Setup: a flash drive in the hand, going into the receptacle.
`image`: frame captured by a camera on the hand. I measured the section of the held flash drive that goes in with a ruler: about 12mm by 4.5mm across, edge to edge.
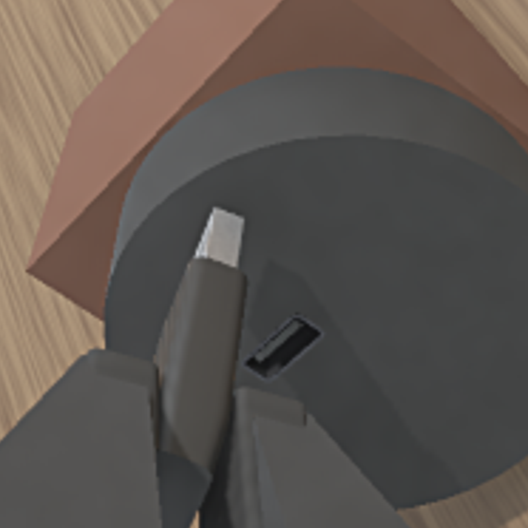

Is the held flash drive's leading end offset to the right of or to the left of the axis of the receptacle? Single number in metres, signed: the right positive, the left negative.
-0.0095
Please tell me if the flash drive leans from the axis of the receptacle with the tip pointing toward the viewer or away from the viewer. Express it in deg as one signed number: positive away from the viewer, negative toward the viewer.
4
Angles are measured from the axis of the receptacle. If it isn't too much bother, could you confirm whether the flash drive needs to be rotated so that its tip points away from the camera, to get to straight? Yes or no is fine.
No
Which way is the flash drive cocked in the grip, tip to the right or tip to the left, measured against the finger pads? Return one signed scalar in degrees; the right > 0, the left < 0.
9
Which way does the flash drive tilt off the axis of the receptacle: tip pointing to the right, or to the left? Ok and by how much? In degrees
5 degrees right
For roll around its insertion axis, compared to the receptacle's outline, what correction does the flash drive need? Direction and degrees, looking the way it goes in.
Clockwise 20°
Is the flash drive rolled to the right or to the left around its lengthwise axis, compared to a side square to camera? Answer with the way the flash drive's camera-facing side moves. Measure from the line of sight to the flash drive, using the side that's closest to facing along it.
Right
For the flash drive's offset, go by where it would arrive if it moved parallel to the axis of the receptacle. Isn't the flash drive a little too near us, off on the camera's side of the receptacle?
Yes
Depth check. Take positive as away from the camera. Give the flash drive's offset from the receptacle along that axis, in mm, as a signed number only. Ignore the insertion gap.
-23.0
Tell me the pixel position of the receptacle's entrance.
[282, 348]
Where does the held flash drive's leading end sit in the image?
[216, 245]
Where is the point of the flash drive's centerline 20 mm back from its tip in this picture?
[195, 352]
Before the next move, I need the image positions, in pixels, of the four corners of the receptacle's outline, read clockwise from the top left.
[243, 363], [296, 315], [322, 333], [268, 380]
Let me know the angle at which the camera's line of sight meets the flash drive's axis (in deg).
38
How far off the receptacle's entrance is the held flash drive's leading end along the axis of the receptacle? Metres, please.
0.0046 m
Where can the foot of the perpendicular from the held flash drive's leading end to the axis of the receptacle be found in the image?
[283, 373]
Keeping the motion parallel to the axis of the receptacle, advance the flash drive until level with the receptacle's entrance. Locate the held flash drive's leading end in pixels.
[217, 223]
